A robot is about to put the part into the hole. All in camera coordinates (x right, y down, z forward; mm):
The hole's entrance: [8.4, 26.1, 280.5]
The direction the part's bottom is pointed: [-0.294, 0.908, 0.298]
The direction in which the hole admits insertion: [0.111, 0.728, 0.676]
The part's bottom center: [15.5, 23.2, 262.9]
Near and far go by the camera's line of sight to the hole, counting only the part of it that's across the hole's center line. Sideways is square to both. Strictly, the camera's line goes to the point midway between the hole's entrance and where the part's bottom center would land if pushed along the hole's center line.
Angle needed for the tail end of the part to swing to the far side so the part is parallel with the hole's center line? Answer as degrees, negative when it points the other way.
-24
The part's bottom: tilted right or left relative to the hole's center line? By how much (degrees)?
Left, 24°
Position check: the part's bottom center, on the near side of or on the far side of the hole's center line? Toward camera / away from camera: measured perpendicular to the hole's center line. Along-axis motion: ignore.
Near side
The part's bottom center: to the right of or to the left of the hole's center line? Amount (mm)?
Right, 8.0 mm
